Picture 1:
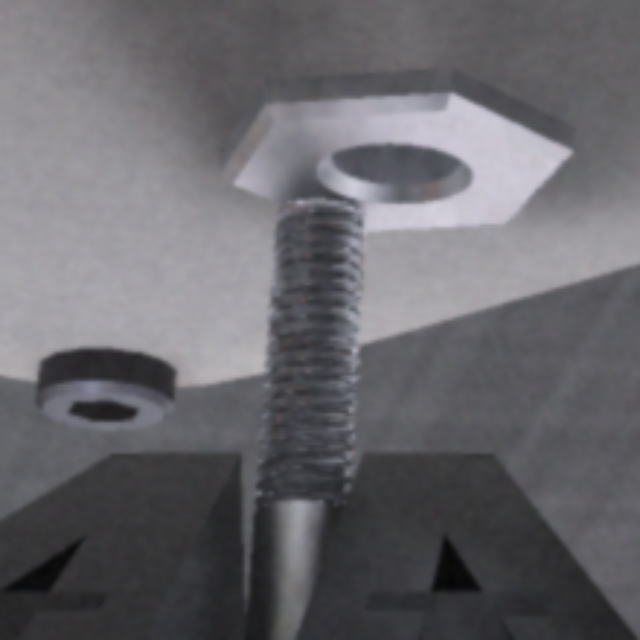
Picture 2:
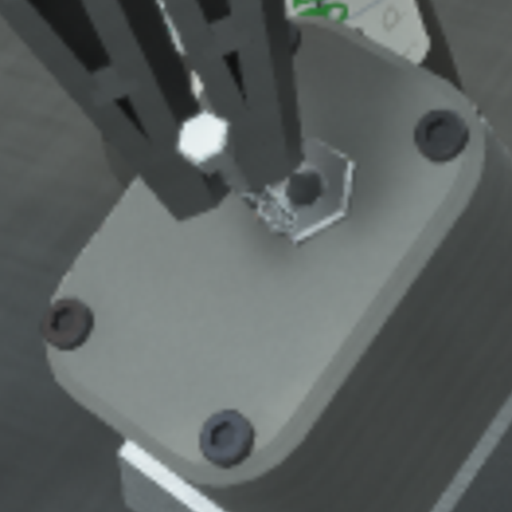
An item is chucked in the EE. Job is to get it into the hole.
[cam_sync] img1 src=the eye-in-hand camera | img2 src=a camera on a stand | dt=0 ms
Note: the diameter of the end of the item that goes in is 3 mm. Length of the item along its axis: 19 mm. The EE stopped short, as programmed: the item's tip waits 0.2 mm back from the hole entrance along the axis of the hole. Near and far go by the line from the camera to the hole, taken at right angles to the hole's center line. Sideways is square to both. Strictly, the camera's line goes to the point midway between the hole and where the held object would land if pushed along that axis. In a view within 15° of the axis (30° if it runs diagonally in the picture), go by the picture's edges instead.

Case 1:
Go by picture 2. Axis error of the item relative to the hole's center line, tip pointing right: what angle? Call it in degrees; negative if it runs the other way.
0
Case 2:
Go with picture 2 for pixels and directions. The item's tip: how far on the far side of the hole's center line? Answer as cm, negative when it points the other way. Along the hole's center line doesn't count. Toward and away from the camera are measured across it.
-0.14
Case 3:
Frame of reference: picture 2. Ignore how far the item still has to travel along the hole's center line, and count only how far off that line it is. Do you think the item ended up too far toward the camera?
Yes
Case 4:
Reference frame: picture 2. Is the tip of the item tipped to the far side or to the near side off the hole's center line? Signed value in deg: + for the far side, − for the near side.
0
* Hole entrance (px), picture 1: [395, 174]
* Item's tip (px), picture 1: [321, 214]
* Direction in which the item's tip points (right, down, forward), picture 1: [0.00, -0.85, 0.52]
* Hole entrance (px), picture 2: [302, 186]
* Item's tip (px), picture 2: [283, 221]
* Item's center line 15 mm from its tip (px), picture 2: [220, 155]
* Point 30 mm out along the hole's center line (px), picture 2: [172, 48]
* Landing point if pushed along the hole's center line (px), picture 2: [284, 221]
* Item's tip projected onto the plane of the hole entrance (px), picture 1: [321, 209]
